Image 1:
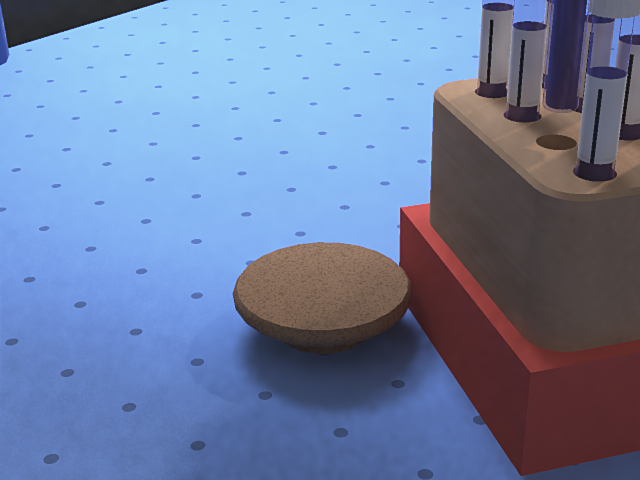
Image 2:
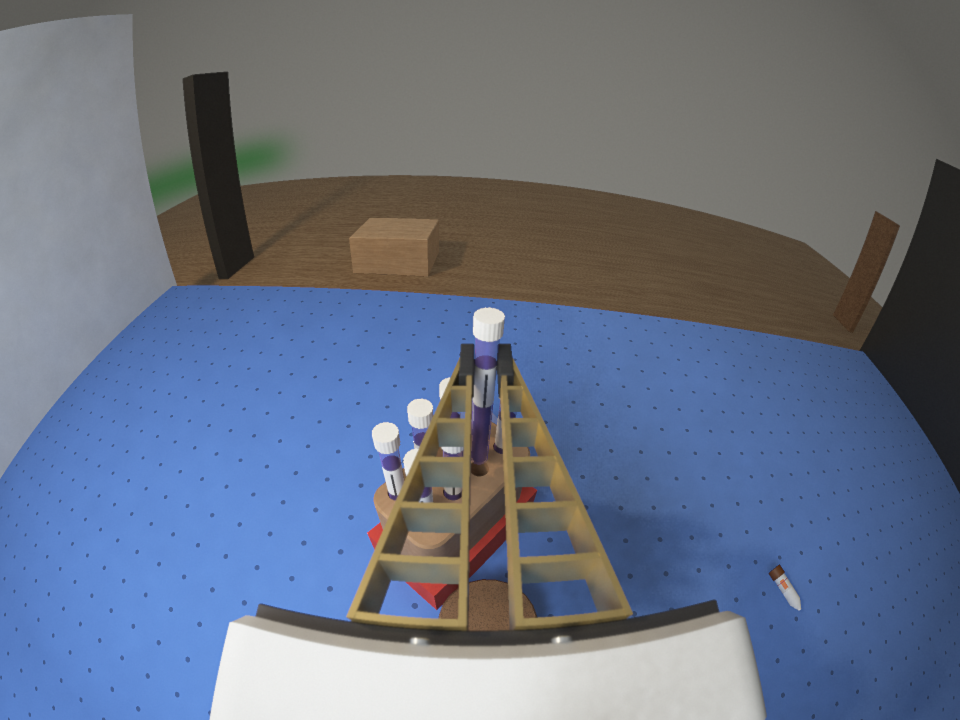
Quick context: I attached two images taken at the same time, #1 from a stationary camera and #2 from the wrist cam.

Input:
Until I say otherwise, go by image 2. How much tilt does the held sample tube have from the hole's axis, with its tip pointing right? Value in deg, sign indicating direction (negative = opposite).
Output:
+0.2
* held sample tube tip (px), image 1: x=560, y=107
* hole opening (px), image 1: x=556, y=142
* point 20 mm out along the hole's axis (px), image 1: x=562, y=78
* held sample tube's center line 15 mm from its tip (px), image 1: x=564, y=58
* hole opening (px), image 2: x=479, y=468
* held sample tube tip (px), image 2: x=478, y=458
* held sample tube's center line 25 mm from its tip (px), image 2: x=480, y=430
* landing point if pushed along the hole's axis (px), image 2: x=478, y=468
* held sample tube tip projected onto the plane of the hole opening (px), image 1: x=556, y=141
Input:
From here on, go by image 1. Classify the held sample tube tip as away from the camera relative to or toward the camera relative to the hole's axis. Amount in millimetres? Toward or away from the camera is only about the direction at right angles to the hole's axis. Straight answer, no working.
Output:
1 mm away
